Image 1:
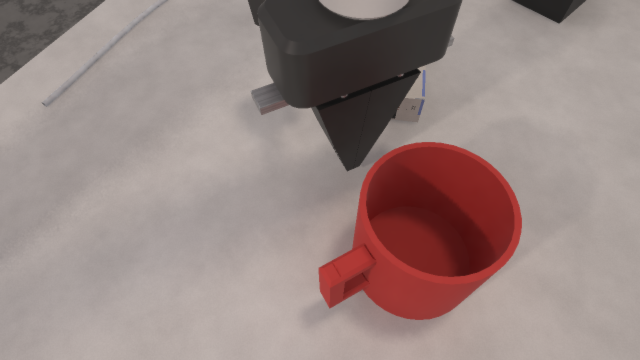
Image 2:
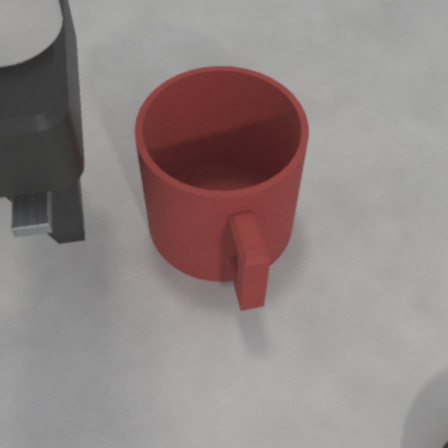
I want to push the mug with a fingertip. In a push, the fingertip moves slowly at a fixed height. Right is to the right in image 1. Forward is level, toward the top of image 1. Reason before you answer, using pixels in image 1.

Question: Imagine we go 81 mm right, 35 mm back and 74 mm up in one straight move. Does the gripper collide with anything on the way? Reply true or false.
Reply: Path of the gripper's tip: (348, 163) to (504, 137)
Height above the table: 11 mm to 86 mm
After 57 mm, a finger hits the mug at (411, 144).
Answer: true
